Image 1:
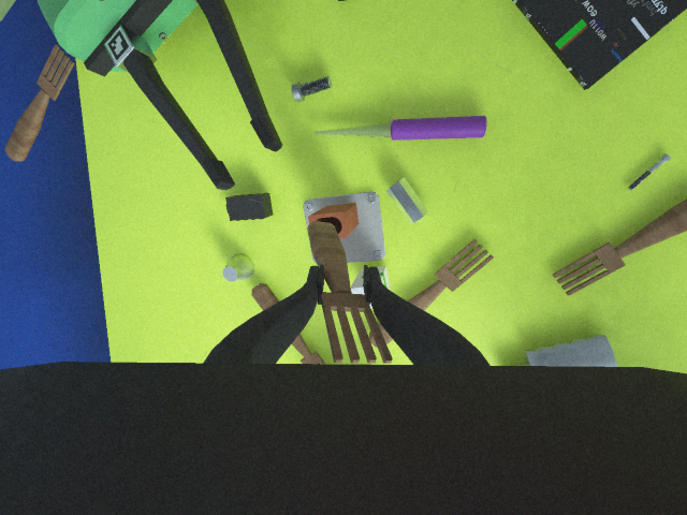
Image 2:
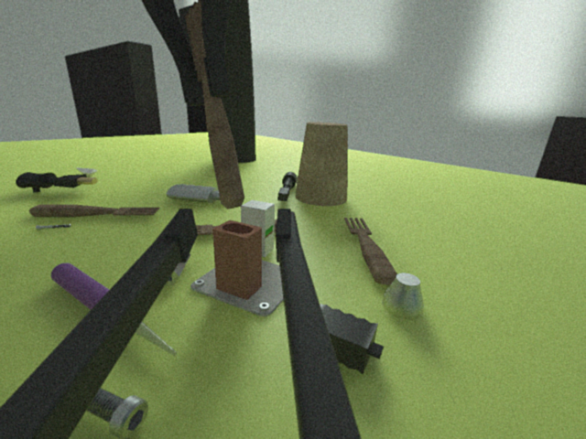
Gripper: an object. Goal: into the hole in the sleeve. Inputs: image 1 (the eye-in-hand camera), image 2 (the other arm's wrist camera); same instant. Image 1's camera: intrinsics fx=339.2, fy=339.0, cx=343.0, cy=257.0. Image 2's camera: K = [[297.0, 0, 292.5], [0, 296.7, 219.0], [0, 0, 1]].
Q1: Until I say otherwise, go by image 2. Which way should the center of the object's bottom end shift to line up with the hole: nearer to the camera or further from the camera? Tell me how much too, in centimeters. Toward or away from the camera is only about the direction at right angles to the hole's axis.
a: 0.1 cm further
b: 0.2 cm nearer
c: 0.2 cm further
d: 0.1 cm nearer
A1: c

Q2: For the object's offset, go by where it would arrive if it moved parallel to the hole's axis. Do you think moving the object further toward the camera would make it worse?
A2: Yes

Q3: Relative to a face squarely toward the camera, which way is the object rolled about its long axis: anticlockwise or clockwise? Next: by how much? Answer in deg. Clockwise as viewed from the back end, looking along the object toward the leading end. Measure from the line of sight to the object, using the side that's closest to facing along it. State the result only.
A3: Anticlockwise, 32°

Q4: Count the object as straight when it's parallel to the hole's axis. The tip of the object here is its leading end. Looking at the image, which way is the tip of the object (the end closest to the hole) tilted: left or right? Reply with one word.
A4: right

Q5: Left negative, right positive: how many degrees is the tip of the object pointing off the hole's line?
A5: 10°

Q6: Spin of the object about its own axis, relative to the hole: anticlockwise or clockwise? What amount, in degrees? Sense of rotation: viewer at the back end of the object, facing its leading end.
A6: Clockwise, 19°

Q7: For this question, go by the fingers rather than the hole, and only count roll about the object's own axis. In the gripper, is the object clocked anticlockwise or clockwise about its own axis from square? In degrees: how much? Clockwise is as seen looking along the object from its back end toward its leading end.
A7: Clockwise, 9°

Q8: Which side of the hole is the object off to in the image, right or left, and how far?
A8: Left, 1 mm

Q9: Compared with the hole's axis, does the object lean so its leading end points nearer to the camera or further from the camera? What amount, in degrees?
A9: Nearer, 23°

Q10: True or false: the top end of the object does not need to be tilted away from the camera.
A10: True
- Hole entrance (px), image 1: (327, 226)
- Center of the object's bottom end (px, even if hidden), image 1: (320, 227)
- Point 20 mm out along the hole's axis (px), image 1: (318, 233)
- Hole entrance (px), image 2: (237, 228)
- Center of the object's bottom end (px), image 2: (234, 207)
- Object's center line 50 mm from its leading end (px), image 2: (216, 119)
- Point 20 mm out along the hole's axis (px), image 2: (236, 195)
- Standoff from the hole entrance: 1.4 cm
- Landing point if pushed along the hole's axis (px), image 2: (234, 229)
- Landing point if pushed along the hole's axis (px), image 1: (326, 222)

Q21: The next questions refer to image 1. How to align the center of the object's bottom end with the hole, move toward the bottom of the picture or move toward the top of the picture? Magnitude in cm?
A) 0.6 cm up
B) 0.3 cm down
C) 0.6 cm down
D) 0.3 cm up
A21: B

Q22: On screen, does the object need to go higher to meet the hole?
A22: No
